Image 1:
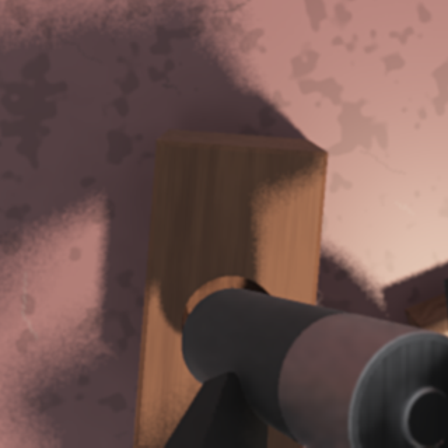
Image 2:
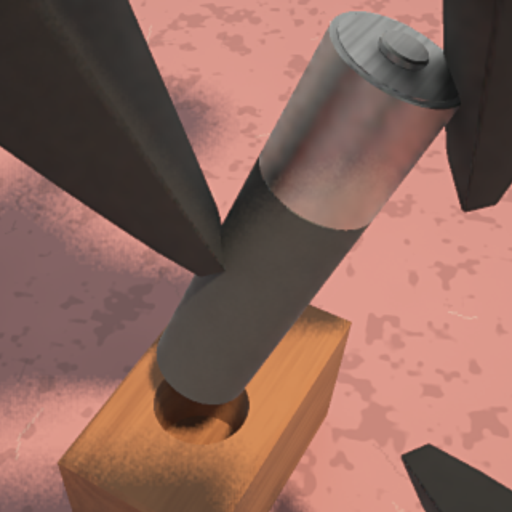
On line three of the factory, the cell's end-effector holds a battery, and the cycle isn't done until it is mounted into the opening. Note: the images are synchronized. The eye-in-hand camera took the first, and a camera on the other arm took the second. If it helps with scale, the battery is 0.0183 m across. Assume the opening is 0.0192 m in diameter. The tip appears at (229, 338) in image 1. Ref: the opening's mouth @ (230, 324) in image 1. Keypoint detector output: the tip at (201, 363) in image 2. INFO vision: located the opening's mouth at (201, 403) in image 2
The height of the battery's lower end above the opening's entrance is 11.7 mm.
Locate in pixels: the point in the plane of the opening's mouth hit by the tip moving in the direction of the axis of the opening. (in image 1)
(228, 319)

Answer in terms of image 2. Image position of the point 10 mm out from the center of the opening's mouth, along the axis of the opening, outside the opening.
(201, 373)

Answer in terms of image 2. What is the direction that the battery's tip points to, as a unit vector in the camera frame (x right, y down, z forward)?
[-0.29, 0.54, 0.79]

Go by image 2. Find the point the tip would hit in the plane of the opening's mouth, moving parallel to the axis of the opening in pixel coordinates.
(201, 398)

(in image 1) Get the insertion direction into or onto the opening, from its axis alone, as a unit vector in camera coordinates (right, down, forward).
[-0.14, -0.05, 0.99]

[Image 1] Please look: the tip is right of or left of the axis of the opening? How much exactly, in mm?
Left, 0.4 mm

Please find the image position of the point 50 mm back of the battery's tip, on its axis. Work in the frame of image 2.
(336, 155)

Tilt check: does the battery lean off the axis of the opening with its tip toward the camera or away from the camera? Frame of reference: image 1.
Away

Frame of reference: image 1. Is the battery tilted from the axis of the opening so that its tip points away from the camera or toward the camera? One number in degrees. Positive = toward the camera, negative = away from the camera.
-8.8

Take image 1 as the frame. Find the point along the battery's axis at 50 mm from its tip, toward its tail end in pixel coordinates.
(359, 390)

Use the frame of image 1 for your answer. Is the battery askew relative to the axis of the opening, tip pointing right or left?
Left

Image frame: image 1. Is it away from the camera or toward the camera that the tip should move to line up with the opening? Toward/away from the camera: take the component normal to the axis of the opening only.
Away
